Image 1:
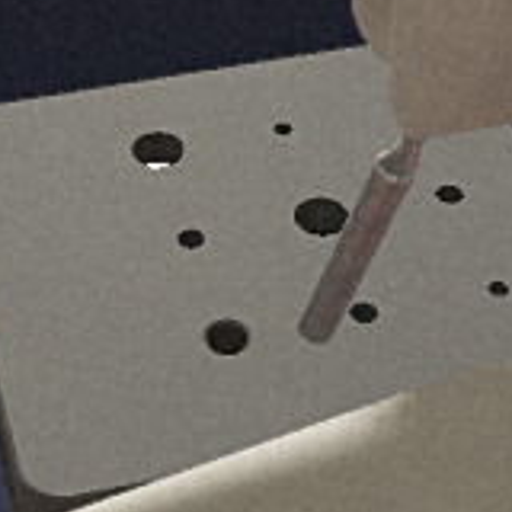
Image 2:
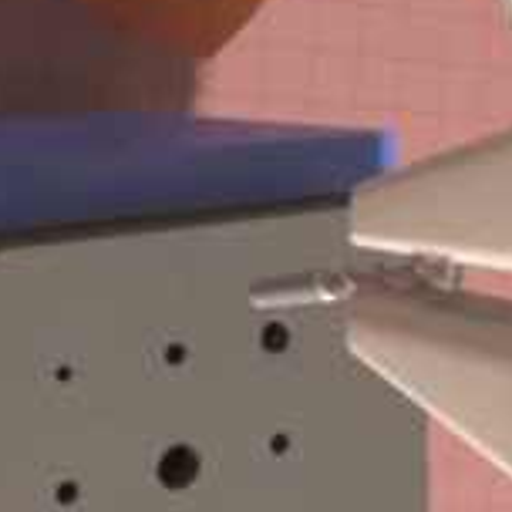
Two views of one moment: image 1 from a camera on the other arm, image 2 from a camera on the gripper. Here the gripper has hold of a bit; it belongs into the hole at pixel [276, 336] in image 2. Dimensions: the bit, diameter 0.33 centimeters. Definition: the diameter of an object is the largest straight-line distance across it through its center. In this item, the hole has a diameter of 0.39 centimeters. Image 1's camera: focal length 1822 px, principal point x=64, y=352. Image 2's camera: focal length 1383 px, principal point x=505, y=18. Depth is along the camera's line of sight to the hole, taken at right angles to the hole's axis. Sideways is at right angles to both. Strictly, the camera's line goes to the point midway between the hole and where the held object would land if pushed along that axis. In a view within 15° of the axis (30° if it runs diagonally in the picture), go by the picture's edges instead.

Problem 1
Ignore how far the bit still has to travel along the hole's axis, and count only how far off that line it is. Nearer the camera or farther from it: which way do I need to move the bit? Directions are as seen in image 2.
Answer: Farther from it.
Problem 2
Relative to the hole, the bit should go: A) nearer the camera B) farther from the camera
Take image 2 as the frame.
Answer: B
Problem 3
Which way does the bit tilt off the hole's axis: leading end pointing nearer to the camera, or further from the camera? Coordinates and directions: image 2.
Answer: Further
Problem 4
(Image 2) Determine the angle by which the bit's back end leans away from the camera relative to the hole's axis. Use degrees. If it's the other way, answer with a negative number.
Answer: -12
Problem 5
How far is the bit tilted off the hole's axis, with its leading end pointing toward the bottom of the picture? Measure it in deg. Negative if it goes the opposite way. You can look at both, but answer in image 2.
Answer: 6
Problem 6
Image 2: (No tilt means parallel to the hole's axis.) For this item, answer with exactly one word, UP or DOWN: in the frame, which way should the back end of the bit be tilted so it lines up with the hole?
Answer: DOWN
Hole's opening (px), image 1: x=227, y=337
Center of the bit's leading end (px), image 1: x=314, y=330
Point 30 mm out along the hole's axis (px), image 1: x=241, y=93
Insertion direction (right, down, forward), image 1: [0.03, 0.66, 0.75]
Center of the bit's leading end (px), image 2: x=260, y=292
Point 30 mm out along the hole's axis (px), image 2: x=407, y=380
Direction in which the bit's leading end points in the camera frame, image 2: [-0.47, 0.21, 0.86]
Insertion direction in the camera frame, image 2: [-0.60, 0.02, 0.80]
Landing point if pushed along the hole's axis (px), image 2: x=232, y=284
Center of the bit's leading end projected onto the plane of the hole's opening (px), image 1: x=308, y=383
